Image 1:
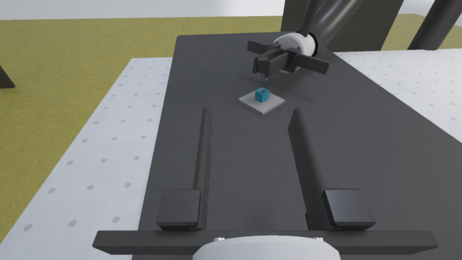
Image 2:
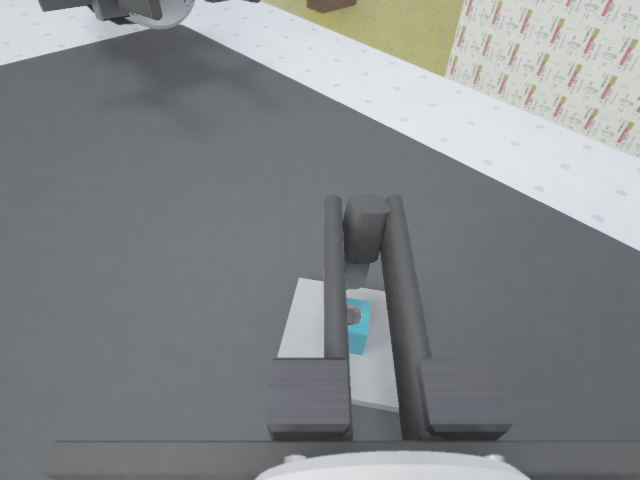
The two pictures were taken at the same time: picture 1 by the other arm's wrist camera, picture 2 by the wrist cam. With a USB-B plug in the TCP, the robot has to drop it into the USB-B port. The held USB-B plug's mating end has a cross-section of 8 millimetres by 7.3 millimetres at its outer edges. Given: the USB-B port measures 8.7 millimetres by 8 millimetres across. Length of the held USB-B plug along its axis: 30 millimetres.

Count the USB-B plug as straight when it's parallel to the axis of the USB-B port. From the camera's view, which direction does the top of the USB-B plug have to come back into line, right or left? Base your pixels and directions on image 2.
Left
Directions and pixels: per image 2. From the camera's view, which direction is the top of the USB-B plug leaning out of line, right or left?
Right
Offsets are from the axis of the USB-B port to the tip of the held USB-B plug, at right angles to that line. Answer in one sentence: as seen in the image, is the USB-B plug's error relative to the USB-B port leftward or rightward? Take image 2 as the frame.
Its error is leftward.
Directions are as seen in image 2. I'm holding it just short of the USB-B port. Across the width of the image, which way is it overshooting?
To the left.
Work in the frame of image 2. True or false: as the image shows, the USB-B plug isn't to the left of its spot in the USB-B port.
False
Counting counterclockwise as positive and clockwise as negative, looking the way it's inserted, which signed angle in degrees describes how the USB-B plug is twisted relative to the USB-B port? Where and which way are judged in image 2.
20°
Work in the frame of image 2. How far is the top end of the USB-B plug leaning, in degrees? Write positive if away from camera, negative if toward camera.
+11°
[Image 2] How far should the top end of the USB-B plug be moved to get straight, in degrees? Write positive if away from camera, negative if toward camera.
-11°
